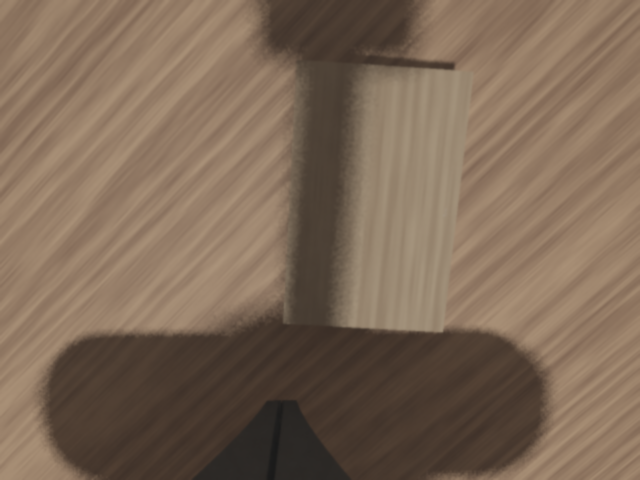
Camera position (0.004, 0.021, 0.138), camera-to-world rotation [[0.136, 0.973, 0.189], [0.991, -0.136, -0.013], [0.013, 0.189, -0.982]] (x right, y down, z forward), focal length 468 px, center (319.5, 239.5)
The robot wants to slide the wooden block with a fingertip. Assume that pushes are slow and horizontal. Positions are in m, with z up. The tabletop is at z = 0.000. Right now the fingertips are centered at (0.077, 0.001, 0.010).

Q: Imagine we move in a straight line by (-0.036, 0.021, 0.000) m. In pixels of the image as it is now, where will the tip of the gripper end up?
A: (335, 284)

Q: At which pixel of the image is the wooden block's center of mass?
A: (368, 199)

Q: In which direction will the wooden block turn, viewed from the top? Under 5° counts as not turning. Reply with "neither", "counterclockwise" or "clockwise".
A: neither

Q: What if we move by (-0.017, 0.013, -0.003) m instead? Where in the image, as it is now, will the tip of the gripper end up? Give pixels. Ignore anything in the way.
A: (316, 347)
